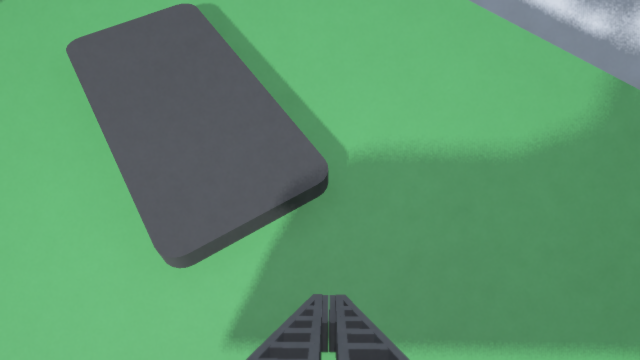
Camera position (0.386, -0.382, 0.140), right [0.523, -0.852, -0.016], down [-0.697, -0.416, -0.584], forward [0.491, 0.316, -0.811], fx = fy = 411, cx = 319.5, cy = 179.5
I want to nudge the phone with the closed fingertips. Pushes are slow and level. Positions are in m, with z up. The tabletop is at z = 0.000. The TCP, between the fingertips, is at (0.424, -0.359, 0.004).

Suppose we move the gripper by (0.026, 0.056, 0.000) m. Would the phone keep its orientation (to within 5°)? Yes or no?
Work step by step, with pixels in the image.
The push goes from (328, 308) to (242, 183).
In the image, it goes mostly up.
The center of mass is at (183, 106).
The push's line passes through the center of mass.
Pushing up, through the center of mass, slides it with almost no turn.
Answer: Yes

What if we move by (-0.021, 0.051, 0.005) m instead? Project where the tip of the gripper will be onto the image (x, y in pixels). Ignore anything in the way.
(167, 277)
